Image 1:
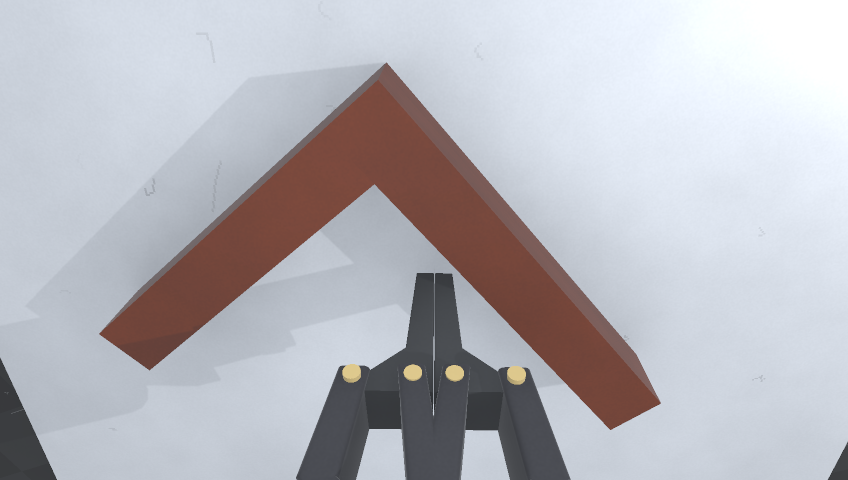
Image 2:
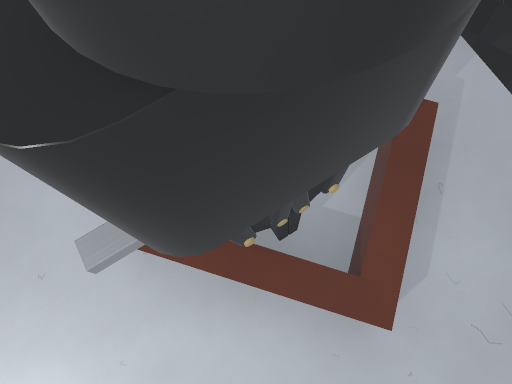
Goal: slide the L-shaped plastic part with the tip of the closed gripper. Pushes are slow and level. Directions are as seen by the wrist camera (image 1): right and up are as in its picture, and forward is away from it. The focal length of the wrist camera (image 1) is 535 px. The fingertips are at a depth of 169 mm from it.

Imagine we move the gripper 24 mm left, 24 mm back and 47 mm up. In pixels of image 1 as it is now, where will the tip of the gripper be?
(348, 127)

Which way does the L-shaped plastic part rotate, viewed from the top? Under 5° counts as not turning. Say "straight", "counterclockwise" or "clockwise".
straight
